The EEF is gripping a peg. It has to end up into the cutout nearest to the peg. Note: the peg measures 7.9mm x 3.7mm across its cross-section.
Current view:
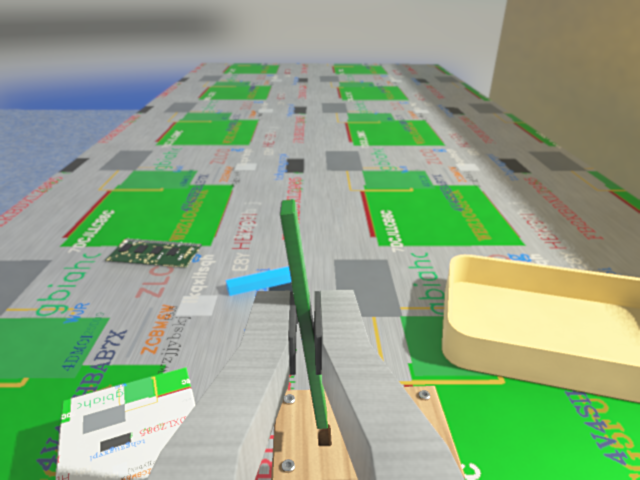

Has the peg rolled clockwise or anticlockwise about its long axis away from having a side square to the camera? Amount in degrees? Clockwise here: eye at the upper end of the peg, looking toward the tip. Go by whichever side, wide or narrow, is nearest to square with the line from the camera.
Clockwise, 6 deg
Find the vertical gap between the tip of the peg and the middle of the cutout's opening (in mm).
13 mm
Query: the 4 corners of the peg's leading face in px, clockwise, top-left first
[317, 411], [325, 410], [326, 428], [318, 429]
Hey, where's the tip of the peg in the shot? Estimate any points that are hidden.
[322, 419]
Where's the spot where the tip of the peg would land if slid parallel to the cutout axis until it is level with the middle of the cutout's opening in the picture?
[321, 445]
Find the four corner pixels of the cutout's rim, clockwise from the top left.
[317, 424], [330, 424], [332, 446], [318, 446]
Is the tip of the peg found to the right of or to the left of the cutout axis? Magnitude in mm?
Left, 1 mm
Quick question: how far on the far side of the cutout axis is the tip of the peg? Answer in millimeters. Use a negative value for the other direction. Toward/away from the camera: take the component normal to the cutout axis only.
-4
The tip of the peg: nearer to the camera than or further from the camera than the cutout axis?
Nearer
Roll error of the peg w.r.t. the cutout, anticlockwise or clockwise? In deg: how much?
Clockwise, 1 deg
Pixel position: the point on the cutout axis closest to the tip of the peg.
[324, 409]
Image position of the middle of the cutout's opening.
[324, 435]
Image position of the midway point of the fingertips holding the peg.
[305, 309]
